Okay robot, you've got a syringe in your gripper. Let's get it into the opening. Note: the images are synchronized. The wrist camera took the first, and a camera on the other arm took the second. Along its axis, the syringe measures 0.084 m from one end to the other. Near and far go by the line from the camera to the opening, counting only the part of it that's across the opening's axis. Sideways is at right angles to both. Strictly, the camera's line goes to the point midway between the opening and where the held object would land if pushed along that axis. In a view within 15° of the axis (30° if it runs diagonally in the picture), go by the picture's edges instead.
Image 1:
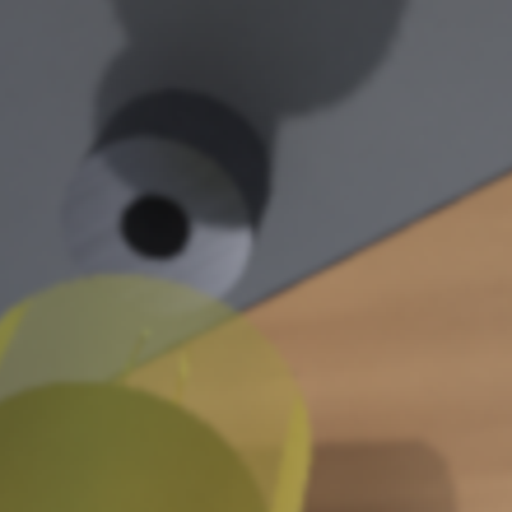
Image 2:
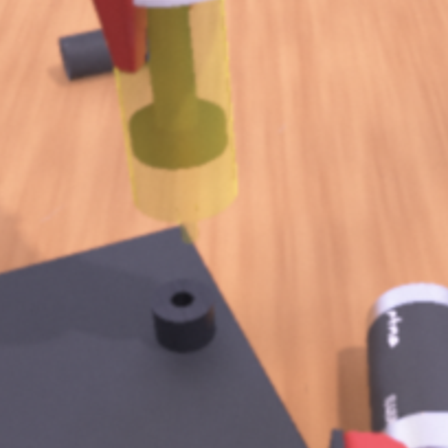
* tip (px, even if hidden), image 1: [162, 352]
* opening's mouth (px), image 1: [155, 227]
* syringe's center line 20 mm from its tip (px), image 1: [115, 488]
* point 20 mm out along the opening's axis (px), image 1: [97, 342]
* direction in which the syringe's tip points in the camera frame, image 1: [0.06, -0.44, 0.90]
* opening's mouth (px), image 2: [182, 299]
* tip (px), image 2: [190, 238]
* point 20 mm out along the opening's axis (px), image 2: [175, 236]
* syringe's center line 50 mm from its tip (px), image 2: [169, 43]
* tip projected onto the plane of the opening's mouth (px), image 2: [195, 289]
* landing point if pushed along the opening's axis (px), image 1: [204, 257]

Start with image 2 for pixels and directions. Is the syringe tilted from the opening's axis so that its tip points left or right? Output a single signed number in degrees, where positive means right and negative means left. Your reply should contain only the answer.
1

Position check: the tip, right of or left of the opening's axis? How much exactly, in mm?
right, 3.4 mm

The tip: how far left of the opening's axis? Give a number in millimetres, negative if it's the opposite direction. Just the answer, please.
-3.4
